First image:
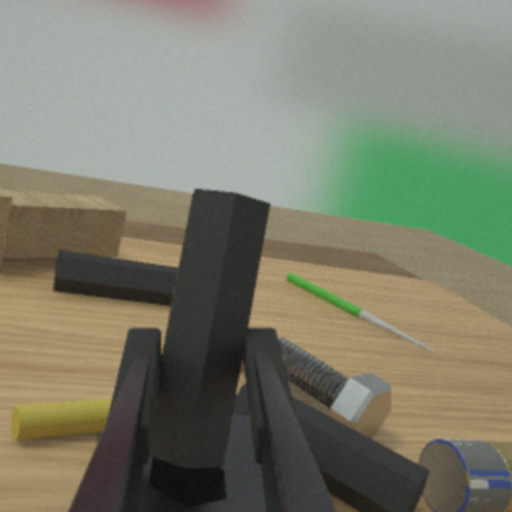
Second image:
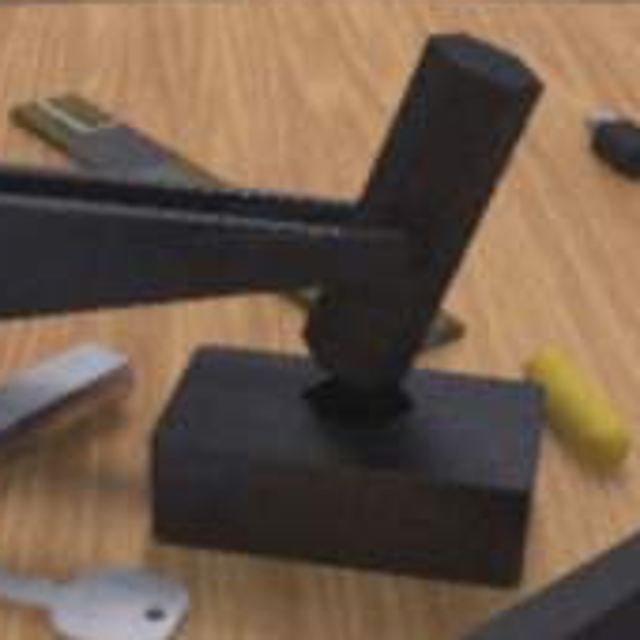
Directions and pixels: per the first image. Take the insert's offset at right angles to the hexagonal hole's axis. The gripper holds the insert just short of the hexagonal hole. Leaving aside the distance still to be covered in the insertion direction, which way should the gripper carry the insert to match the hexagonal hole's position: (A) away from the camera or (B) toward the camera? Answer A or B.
A

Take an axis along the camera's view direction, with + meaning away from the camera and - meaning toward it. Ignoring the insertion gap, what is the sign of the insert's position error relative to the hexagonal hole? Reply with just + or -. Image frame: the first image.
-

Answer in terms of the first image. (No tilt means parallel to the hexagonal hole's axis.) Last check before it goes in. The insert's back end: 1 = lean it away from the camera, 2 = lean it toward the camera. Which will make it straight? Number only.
2

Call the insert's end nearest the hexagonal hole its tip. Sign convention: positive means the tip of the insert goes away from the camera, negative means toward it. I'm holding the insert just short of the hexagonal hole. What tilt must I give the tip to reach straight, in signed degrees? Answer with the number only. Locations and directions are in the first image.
19.0

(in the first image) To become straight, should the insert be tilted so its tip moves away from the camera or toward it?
It should be tilted so its tip moves away from the camera.

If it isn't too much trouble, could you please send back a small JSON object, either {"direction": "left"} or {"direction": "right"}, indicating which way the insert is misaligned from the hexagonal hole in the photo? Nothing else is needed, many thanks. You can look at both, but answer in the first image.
{"direction": "left"}

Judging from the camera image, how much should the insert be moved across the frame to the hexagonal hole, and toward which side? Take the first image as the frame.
2.9 mm toward the right

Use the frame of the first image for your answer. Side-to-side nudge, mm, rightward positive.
2.9 mm

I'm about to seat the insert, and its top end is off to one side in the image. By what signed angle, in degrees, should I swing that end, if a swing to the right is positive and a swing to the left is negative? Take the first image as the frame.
4.1°
